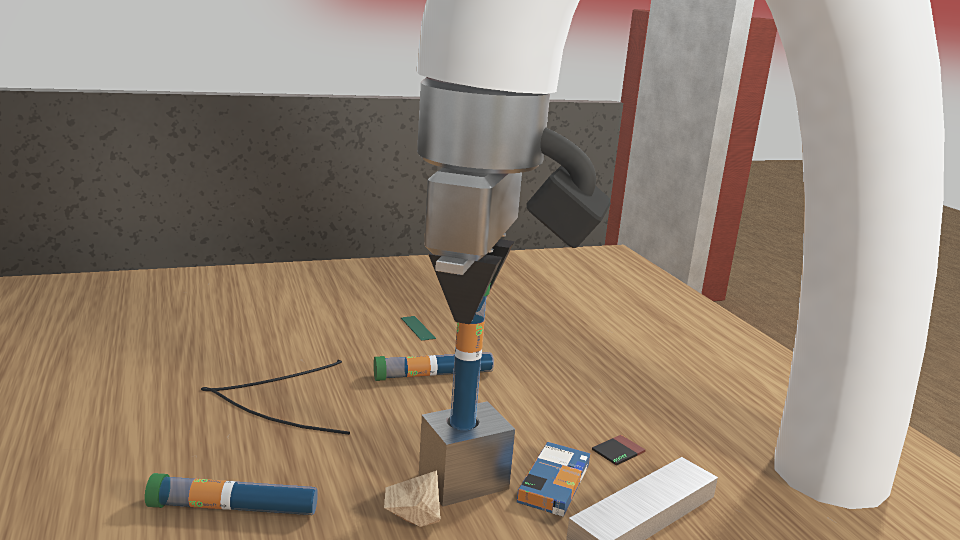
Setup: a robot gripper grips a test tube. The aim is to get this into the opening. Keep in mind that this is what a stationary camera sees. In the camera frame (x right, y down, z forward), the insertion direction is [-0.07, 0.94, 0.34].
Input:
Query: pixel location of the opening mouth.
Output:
(462, 421)

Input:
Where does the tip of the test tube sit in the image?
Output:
(462, 424)

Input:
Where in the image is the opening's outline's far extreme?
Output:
(463, 413)

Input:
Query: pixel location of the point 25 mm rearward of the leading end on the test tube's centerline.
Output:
(465, 389)

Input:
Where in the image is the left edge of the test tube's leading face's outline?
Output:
(451, 423)

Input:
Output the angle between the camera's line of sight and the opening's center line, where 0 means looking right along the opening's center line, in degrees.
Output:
59

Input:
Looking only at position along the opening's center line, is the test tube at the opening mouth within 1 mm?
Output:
Yes

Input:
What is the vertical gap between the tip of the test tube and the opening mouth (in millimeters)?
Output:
0

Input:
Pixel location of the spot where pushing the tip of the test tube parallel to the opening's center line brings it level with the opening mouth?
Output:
(462, 424)

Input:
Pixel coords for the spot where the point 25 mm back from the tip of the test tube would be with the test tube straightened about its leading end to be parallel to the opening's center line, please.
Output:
(465, 390)

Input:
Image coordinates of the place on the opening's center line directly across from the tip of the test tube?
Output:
(462, 420)

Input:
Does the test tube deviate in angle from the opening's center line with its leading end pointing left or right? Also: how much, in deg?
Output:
0°

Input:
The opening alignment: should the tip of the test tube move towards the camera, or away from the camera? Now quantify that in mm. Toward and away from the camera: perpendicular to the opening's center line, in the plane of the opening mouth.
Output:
5 mm away
